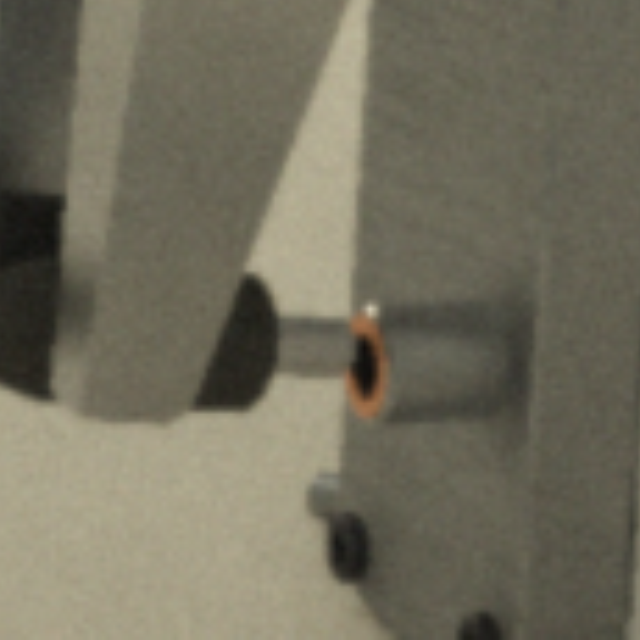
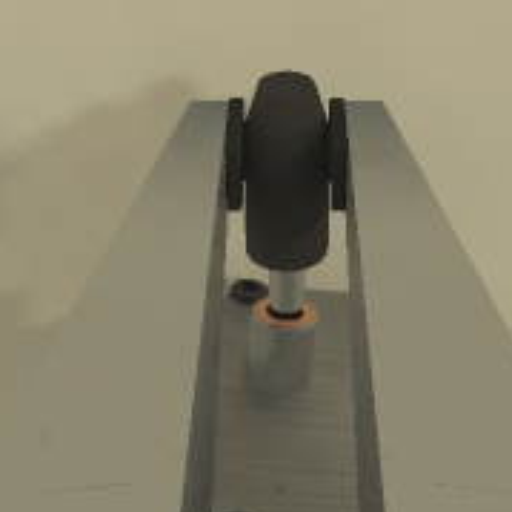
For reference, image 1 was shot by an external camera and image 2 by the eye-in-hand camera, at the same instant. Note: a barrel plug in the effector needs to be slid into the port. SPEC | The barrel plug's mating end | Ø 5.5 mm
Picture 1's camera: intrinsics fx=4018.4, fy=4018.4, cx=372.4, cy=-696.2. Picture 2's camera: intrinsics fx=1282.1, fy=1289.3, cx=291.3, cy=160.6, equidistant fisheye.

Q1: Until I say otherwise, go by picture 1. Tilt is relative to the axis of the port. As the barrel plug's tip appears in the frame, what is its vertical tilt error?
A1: Tip tilted down
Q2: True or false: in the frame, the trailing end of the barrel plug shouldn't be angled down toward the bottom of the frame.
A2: False
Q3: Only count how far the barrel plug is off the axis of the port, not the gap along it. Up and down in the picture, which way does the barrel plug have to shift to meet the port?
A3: Down
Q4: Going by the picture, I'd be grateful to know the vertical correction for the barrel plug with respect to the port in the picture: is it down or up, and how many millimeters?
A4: Down, 1.7 mm
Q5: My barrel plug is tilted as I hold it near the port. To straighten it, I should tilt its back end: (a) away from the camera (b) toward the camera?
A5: a
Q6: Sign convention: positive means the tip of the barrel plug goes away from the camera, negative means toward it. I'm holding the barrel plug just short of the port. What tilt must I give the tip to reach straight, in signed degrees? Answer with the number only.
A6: -8
